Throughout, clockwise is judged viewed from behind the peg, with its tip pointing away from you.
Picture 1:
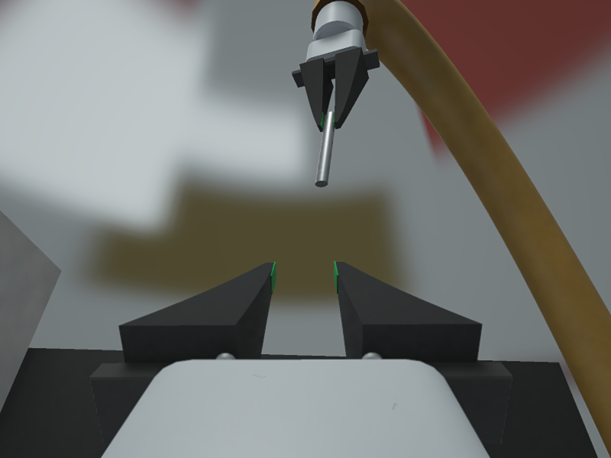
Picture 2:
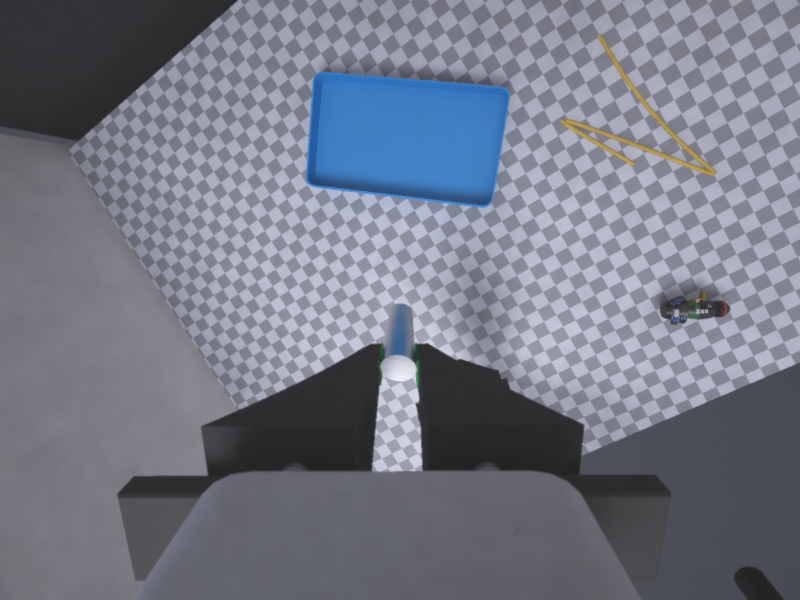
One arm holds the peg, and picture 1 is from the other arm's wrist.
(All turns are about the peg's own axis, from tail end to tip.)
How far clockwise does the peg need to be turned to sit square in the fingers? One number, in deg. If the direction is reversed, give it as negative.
-10
